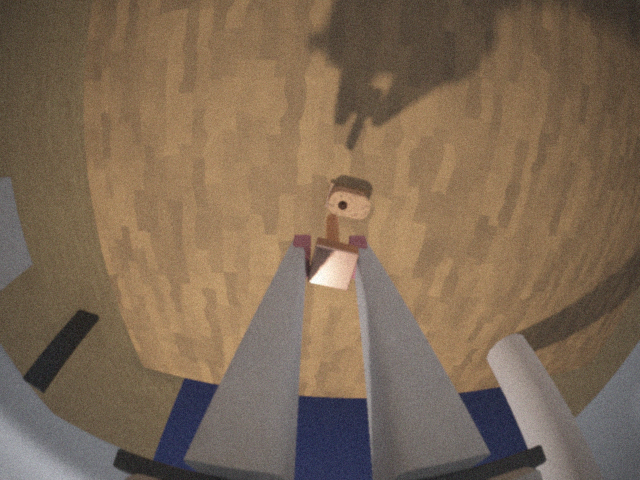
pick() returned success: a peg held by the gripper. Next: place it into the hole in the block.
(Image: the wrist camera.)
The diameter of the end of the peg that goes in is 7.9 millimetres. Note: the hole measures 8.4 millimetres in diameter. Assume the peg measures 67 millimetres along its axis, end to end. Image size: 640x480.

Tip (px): (332, 219)
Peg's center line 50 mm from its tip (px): (332, 252)
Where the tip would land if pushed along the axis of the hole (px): (329, 193)

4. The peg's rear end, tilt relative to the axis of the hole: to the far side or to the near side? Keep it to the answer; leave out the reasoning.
Near side

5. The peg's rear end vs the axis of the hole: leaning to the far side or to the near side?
Near side

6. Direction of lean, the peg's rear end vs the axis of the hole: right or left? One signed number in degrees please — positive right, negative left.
-1

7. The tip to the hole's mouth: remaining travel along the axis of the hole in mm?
Unclear at this size: probably 55 to 80 mm. A closer look would settle it.
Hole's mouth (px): (342, 205)
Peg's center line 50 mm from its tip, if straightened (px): (335, 258)
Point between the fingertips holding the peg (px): (329, 243)

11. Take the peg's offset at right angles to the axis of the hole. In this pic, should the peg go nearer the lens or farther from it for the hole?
Farther

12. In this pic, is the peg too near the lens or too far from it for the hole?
Too near
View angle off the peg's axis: 18°
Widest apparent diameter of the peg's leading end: 12 px
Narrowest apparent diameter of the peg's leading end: 12 px
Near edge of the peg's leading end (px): (331, 214)
